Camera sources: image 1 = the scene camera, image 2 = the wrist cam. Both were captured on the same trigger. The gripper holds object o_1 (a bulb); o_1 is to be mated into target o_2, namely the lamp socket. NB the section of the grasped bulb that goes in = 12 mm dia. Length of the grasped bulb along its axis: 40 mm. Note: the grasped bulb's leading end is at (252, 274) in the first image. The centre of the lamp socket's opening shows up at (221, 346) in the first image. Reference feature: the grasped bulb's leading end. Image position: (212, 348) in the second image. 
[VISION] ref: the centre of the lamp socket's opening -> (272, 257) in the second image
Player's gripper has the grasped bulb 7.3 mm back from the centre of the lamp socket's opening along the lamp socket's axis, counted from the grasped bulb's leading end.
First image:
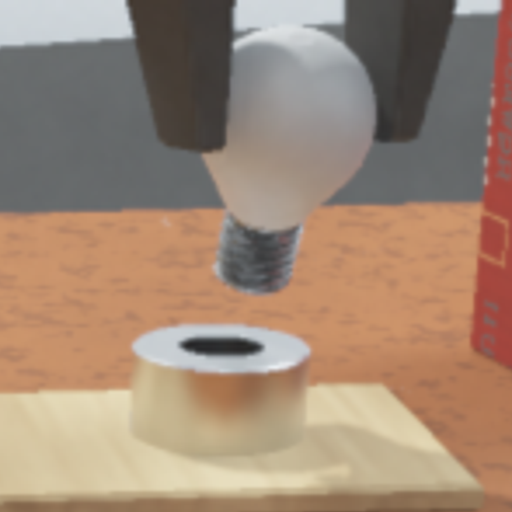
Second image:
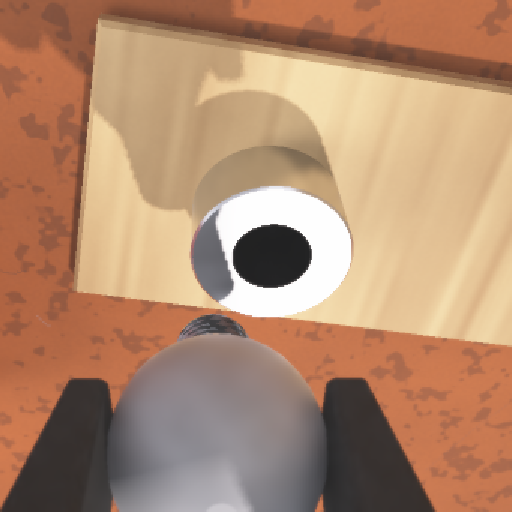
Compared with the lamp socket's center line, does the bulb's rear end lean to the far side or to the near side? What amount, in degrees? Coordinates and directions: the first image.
20° to the near side

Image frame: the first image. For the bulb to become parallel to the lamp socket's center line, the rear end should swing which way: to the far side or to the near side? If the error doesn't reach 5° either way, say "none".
far side

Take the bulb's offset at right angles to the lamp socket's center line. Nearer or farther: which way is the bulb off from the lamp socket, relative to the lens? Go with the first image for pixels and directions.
Farther

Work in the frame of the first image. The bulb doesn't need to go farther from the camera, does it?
No, it doesn't.

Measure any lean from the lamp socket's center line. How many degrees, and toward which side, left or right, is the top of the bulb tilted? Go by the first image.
7 degrees, right

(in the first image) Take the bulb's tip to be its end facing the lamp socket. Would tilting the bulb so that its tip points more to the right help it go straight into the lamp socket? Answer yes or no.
yes
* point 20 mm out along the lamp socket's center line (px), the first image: (229, 211)
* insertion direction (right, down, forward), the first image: [0.01, 0.92, 0.40]
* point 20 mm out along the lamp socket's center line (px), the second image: (283, 351)
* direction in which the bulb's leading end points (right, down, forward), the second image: [-0.04, -0.14, 0.99]
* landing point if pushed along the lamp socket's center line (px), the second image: (212, 315)
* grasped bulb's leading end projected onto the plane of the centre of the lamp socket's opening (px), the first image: (249, 321)

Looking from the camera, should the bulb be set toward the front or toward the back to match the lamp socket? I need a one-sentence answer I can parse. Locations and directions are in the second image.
It should be set toward the front.

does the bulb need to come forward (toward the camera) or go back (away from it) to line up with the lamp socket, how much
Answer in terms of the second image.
forward, 12 mm
